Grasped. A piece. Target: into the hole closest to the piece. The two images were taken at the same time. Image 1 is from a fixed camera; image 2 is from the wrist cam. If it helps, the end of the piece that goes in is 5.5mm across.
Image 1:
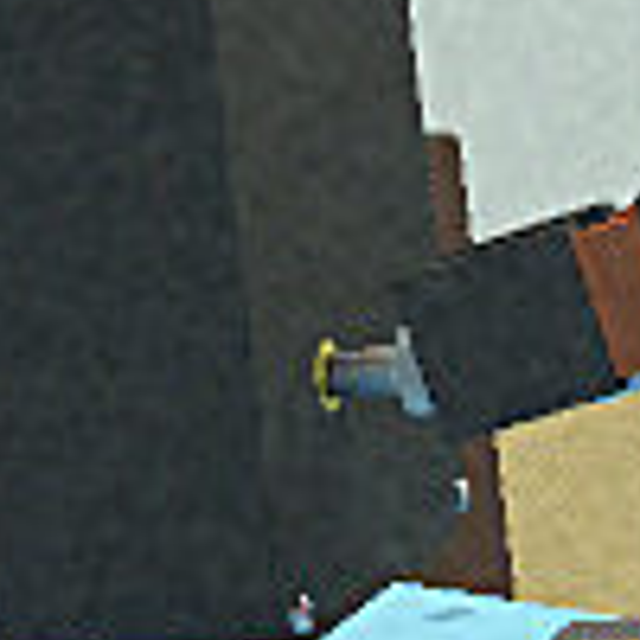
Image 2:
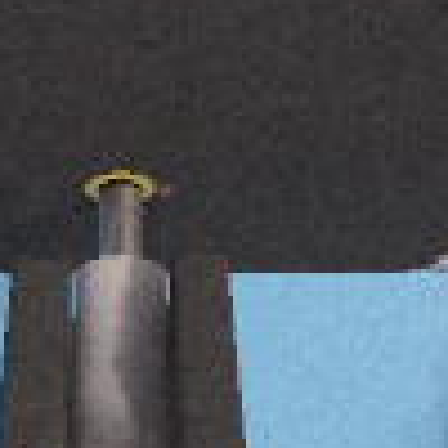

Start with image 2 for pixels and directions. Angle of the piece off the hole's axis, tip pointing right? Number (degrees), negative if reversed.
0.0

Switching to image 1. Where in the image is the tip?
[330, 374]

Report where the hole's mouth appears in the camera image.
[329, 376]

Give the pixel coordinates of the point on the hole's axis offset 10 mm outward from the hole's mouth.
[402, 371]

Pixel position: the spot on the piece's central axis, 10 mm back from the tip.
[403, 369]

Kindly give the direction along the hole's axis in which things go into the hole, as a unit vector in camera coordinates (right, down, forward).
[-0.94, 0.13, 0.31]

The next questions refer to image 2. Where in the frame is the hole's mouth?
[120, 188]

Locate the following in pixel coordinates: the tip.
[120, 188]

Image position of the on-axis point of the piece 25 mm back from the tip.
[120, 398]

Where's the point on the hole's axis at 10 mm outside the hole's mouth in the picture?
[120, 265]

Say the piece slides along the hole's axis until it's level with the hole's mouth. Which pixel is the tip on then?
[120, 187]

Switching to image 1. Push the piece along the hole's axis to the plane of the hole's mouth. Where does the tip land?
[329, 374]
